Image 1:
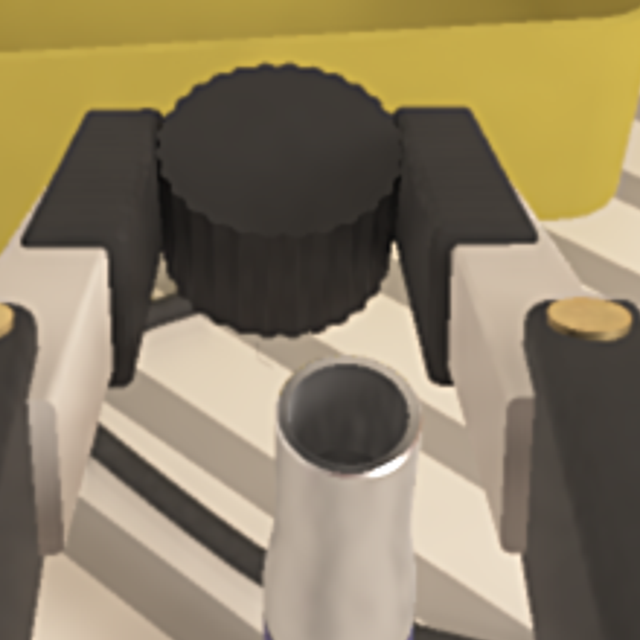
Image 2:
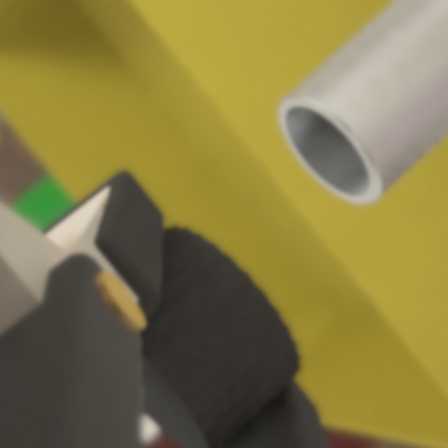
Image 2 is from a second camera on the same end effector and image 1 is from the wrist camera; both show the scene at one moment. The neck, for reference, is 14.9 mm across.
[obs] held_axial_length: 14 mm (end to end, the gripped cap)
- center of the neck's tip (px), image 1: (348, 412)
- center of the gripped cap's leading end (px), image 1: (276, 246)
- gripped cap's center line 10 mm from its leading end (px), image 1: (279, 173)
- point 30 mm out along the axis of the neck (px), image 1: (359, 199)
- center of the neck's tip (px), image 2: (326, 151)
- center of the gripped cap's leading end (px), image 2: (230, 302)
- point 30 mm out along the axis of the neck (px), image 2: (121, 337)
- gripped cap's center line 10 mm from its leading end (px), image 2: (164, 360)
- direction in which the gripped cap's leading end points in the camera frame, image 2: [0.73, -0.63, 0.28]
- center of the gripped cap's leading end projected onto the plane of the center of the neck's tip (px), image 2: (334, 206)
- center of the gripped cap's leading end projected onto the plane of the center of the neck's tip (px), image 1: (277, 357)

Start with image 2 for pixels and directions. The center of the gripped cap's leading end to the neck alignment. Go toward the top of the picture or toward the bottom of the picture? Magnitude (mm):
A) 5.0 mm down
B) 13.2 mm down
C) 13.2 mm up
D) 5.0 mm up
D

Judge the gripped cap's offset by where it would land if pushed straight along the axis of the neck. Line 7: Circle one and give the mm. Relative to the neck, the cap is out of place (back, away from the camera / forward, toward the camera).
Back, away from the camera, 8.5 mm

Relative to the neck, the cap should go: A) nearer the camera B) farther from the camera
A

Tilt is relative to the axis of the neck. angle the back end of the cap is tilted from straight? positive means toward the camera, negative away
+2.8°

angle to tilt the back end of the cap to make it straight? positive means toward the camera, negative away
-2.8°
